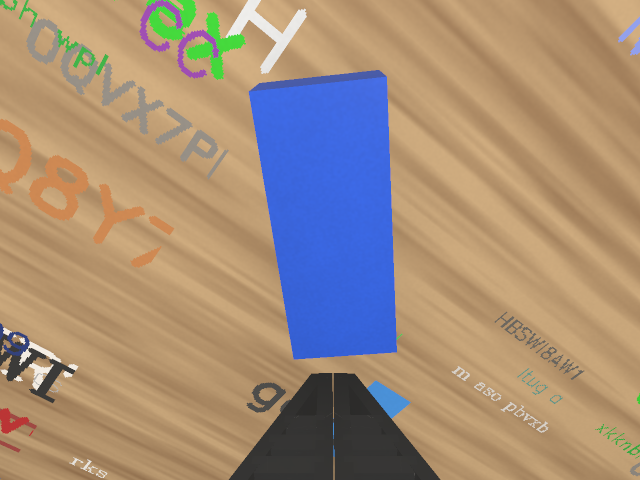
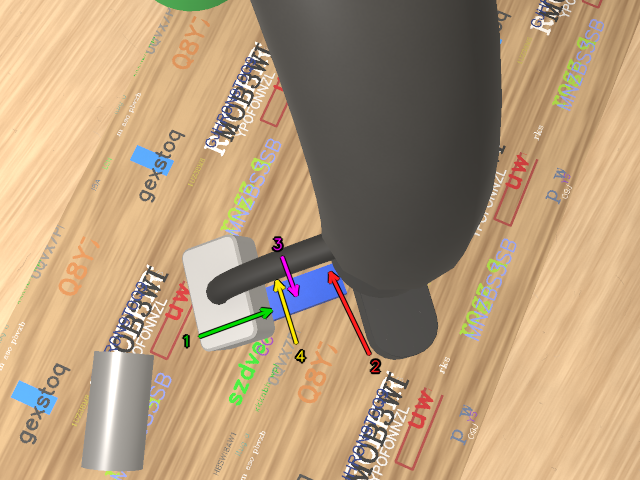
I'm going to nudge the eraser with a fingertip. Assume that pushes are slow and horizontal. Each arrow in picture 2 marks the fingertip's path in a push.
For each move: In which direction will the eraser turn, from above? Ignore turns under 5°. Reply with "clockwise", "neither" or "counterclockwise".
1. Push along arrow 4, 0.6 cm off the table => clockwise
